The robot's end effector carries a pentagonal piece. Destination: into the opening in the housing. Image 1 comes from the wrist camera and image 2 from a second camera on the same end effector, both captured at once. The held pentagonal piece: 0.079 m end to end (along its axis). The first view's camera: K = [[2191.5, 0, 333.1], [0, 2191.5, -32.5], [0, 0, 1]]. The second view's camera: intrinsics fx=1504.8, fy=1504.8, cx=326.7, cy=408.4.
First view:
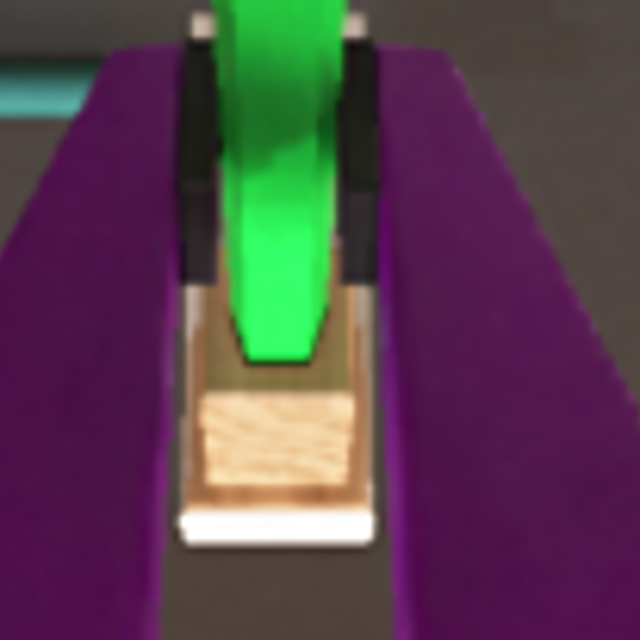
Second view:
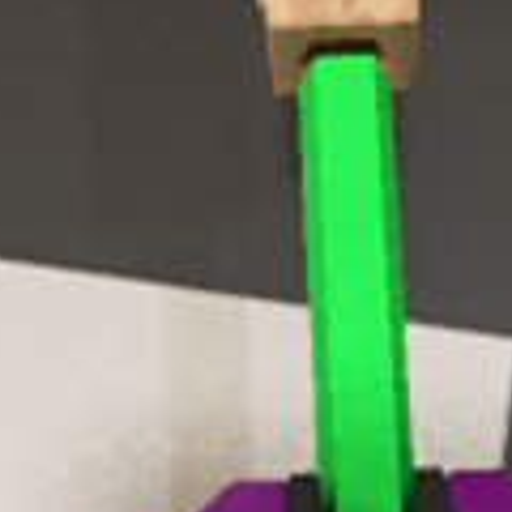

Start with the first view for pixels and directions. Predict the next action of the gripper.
It's lined up and straight, so guide it straight in.
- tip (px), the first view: [278, 317]
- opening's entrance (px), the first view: [277, 322]
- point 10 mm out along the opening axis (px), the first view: [278, 282]
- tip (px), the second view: [343, 73]
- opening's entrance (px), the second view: [343, 60]
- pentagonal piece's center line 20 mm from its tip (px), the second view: [356, 295]
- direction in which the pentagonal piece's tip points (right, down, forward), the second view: [-0.05, -0.97, 0.25]
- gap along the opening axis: 1.3 mm
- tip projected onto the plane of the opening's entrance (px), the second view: [343, 59]
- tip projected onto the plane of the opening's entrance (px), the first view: [278, 322]
